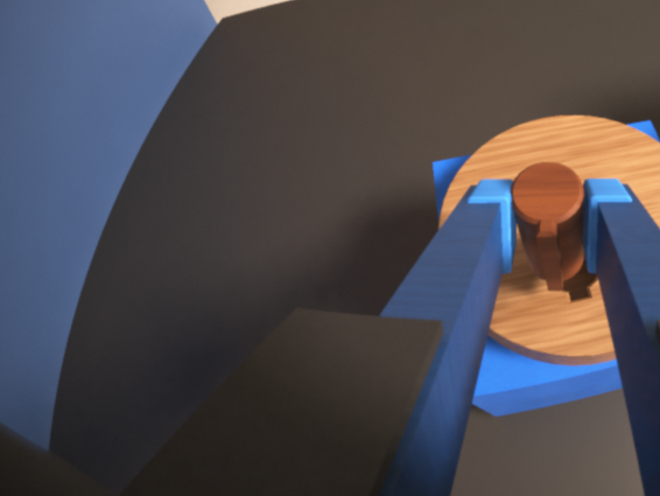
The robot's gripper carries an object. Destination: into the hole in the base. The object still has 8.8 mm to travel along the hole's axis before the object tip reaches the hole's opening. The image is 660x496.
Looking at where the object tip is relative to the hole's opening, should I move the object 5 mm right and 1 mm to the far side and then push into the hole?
No. Swing the object's back end 3 deg right, pivoting on its leading end. Twist it 13 deg counterclockwise, as seen from its back end. Then make that move, and slide it straight in.
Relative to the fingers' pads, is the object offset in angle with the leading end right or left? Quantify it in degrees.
right, 4 deg
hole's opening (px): (570, 264)
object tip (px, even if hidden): (555, 256)
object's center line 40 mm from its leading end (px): (547, 197)
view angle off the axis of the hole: 24 deg
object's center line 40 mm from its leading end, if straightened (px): (555, 193)
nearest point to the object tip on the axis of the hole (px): (571, 253)
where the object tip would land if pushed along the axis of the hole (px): (555, 267)
